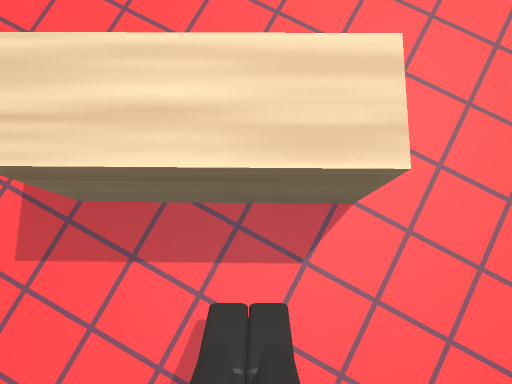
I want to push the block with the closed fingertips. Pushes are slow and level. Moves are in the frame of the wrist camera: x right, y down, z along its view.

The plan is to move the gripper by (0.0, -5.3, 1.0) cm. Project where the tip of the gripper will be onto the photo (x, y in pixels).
(247, 101)

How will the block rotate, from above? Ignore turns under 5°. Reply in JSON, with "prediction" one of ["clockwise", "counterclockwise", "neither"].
{"prediction": "counterclockwise"}
